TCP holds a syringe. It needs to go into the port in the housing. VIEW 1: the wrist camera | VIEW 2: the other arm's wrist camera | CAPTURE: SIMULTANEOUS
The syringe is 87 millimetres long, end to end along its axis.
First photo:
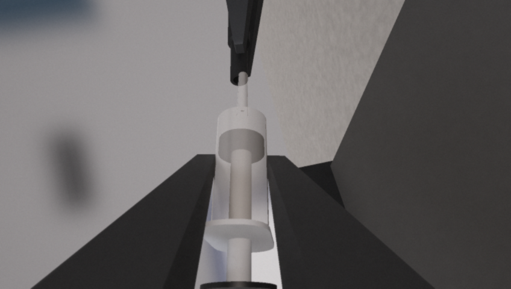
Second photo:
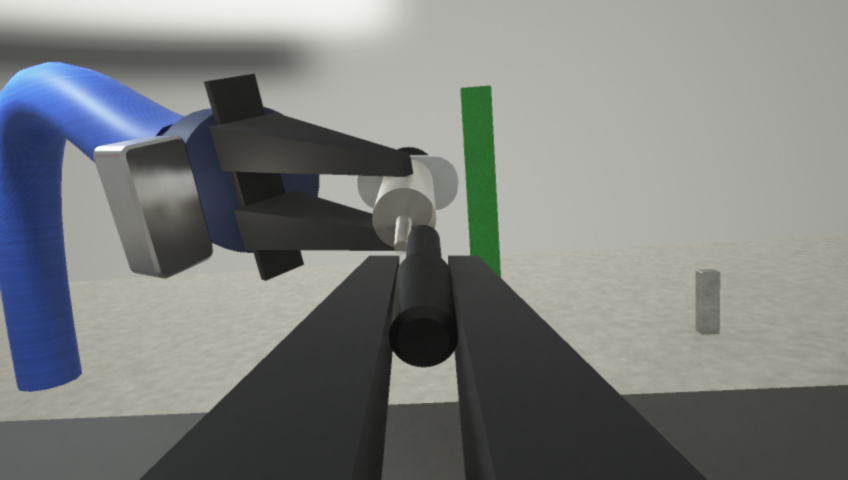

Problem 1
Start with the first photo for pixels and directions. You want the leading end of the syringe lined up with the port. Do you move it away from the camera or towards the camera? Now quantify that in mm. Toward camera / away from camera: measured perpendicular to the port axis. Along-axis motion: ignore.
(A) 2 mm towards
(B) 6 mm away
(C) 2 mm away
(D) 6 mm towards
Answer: B

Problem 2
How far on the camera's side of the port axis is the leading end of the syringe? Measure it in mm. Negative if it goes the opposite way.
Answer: 6

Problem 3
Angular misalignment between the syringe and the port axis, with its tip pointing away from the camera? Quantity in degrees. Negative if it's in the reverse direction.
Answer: 0.1

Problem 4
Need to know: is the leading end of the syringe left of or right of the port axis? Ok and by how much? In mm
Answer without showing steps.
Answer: 2 mm right

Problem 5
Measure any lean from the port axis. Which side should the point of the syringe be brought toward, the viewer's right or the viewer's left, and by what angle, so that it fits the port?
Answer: The viewer's left, 1.5°

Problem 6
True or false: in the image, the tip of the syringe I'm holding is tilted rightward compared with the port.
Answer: True
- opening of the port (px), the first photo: (239,80)
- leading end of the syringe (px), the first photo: (243,74)
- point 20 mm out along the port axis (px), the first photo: (239,115)
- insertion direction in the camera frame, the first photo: [-0.03, -0.87, 0.50]
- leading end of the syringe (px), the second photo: (401,247)
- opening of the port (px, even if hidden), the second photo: (423,240)
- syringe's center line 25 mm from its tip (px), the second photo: (404,219)
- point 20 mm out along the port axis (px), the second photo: (423,219)
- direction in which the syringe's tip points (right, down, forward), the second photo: [0.01, 0.33, -0.94]
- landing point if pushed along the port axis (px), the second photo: (400,250)
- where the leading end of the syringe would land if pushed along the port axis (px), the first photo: (243,70)
